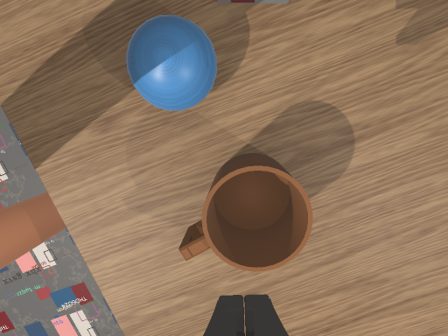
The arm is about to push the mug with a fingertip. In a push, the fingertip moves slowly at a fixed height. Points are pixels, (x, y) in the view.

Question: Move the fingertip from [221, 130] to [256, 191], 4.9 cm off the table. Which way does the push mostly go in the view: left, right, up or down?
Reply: down

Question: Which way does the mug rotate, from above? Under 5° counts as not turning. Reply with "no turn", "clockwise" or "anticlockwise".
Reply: clockwise
